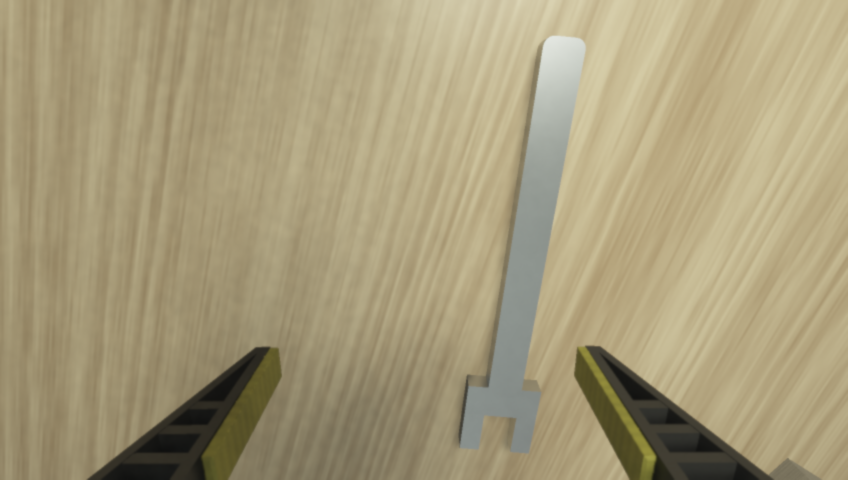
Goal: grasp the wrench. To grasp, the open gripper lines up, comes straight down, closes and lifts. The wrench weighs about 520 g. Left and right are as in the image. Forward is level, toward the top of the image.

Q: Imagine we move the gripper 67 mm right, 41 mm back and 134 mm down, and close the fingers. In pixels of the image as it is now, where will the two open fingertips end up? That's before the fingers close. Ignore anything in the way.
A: (478, 292) and (609, 292)

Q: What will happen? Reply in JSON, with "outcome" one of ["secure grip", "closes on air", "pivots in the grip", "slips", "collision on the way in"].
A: {"outcome": "secure grip"}
